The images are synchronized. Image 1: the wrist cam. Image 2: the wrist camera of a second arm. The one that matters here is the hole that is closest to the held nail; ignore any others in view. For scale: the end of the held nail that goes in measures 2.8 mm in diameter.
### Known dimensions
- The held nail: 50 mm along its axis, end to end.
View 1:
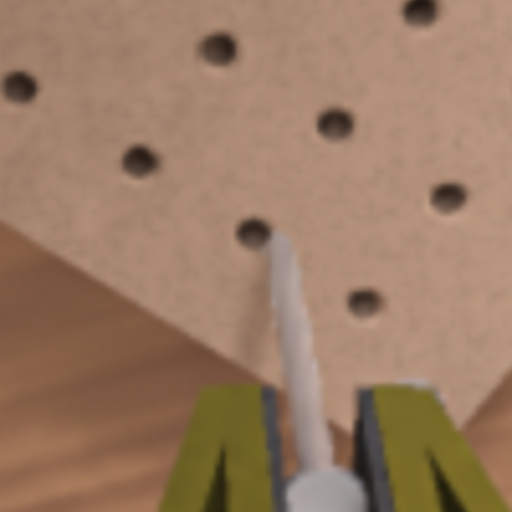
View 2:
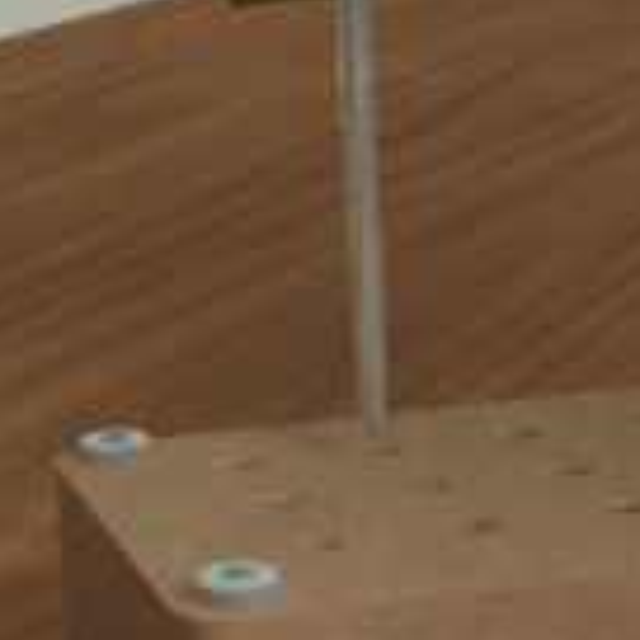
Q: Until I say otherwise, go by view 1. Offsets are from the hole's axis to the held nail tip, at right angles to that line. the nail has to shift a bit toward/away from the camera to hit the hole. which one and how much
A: away, 0.7 mm

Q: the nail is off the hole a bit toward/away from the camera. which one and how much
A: toward, 0.7 mm

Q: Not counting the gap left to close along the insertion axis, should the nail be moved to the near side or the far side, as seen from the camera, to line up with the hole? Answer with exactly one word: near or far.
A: far

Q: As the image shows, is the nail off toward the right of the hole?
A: Yes

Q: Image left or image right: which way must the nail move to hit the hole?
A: Image left

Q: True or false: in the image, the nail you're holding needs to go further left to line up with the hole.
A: True
